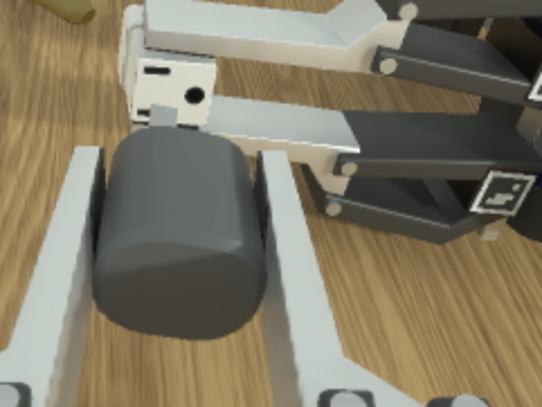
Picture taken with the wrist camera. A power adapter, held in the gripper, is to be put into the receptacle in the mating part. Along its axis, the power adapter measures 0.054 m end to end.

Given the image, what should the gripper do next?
Tilt the power adapter's rear end 7° to the right and 4° away from the viewer, pivoting on its tip. Turn it 3° anticlockwise, as seen from its rear end. Shift the power adapter 0.7 mm to the right and 1.8 mm toward the viewer. Then push it straight in.
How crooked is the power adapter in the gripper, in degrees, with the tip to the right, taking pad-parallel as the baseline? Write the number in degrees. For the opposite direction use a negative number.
-1
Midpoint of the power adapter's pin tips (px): (179, 133)
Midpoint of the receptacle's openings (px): (172, 93)
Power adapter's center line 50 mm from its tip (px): (179, 277)
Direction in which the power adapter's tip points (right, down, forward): [-0.01, -0.53, 0.85]
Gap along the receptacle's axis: 16.1 mm
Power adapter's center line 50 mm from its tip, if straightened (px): (213, 283)
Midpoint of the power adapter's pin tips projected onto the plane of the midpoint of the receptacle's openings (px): (171, 100)
